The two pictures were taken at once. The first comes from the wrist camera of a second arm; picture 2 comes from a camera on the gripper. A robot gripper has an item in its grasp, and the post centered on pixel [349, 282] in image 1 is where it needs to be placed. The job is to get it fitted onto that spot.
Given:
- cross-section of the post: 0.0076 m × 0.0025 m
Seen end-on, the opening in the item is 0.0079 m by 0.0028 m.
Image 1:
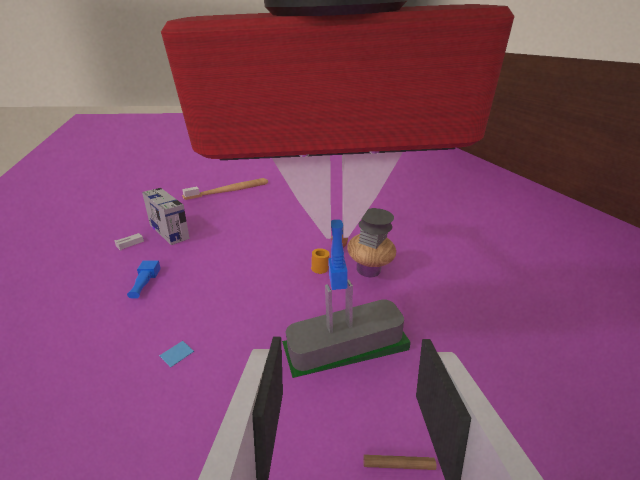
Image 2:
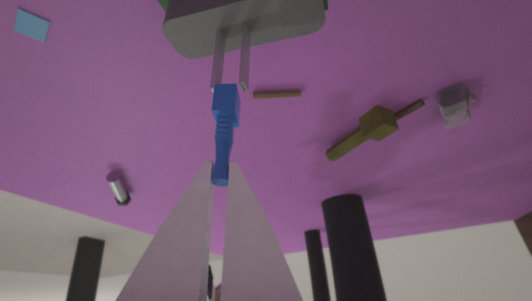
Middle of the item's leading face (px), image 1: [338, 281]
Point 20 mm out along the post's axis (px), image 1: [349, 259]
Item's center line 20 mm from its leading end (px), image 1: [337, 259]
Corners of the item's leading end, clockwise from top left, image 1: [329, 275], [344, 273], [347, 288], [331, 290]
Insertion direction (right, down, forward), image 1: [0.04, 0.84, 0.55]
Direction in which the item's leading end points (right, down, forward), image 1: [0.05, 0.82, 0.57]
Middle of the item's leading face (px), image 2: [228, 93]
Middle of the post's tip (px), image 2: [243, 88]
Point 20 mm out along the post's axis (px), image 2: [241, 121]
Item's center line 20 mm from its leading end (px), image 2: [225, 127]
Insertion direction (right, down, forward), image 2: [0.01, -0.89, 0.45]
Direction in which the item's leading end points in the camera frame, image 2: [0.01, -0.90, 0.43]
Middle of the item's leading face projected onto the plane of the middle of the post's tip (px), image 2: [228, 89]
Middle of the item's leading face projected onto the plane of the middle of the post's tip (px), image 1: [338, 284]
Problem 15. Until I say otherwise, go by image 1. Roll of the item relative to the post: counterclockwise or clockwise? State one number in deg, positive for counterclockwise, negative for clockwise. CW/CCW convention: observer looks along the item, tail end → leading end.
-12
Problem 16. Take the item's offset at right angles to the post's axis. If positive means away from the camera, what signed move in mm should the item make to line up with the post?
+2.3 mm
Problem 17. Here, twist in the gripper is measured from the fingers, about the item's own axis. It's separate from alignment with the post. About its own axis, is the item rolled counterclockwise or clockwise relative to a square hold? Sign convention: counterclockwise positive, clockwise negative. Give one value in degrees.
3
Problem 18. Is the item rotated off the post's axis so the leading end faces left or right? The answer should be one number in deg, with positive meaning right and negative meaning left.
0
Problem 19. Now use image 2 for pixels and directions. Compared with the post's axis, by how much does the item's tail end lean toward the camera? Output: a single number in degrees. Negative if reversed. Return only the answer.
-1
